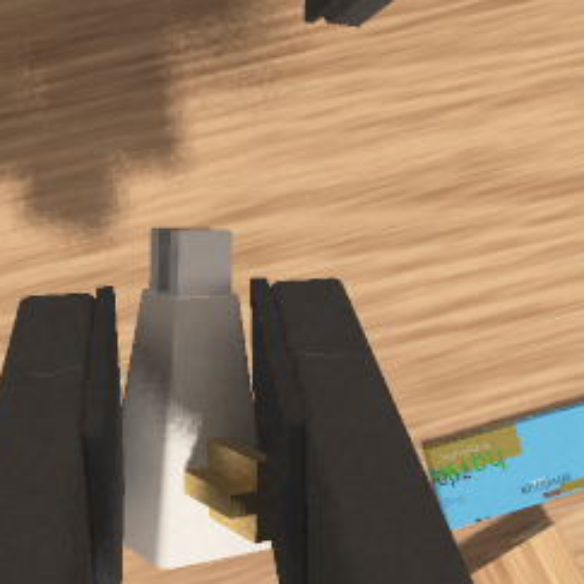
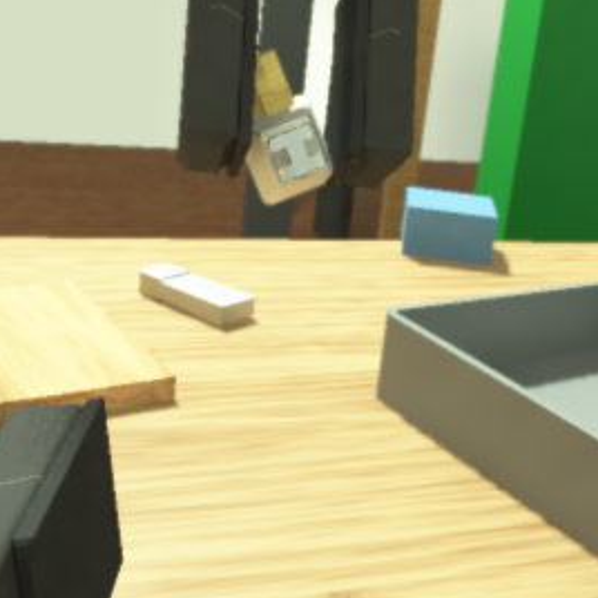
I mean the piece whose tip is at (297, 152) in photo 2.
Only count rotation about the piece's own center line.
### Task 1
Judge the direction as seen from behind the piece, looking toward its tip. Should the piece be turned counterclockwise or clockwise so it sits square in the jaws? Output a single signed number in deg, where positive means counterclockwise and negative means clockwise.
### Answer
27
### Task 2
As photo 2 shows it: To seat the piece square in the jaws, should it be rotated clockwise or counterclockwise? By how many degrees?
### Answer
27° clockwise
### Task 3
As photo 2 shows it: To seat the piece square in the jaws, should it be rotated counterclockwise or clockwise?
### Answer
clockwise
